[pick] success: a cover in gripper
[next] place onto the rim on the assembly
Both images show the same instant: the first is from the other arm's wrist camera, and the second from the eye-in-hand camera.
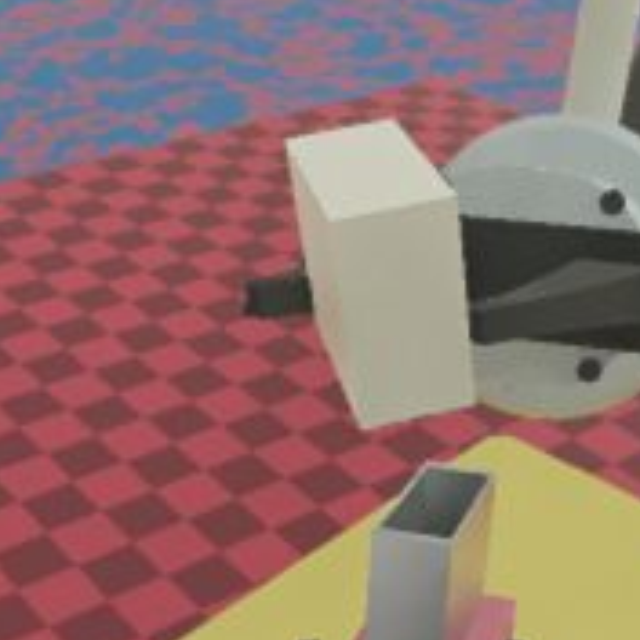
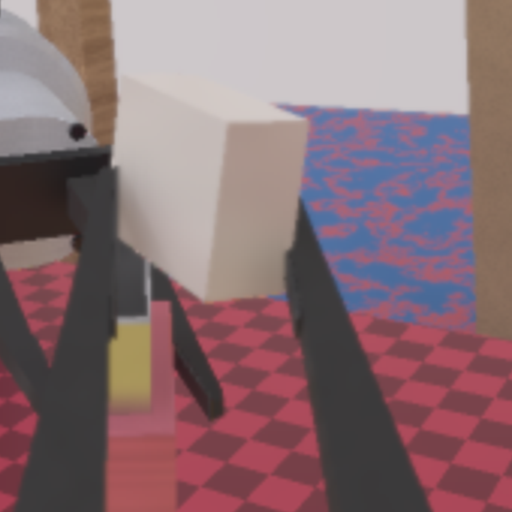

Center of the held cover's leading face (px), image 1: [389, 362]
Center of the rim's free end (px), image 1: [438, 499]
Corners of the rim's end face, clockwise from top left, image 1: [427, 461], [496, 472], [452, 545], [371, 531]
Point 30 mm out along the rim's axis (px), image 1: [462, 238]
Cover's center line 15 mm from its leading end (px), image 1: [374, 249]
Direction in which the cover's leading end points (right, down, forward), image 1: [0.14, 0.82, 0.55]
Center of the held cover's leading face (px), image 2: [189, 259]
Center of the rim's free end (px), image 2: [122, 273]
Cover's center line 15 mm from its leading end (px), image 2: [201, 162]
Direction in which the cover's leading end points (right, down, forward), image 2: [-0.11, 0.98, 0.13]
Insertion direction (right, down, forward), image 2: [0.01, 0.92, 0.39]
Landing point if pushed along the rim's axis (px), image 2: [188, 324]
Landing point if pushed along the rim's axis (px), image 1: [383, 453]

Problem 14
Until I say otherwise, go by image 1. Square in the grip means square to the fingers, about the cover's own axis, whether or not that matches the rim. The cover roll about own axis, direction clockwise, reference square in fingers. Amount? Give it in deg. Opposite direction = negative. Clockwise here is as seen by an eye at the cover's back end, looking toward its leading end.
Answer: -28.3

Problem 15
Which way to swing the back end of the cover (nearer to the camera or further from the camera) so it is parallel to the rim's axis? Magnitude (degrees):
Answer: 13.3 degrees further

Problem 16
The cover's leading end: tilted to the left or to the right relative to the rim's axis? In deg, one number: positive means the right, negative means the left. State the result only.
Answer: 10.2

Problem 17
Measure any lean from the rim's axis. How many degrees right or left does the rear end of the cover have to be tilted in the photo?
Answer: 10.2° right.

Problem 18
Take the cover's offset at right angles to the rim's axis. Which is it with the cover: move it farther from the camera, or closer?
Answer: Move it closer to the camera, 15.0 mm.

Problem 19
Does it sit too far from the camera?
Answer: Yes.

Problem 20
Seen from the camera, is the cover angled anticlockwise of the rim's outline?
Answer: Yes

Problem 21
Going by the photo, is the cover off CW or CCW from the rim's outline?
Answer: It's off 27.6° CCW.

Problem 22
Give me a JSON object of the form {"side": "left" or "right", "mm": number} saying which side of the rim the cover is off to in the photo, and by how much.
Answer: {"side": "left", "mm": 7.2}

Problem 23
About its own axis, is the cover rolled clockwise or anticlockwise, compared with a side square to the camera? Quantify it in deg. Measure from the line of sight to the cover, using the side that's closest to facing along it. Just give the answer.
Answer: 9.3 degrees anticlockwise

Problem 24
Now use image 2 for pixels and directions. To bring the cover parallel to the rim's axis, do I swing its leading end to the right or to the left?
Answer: Right
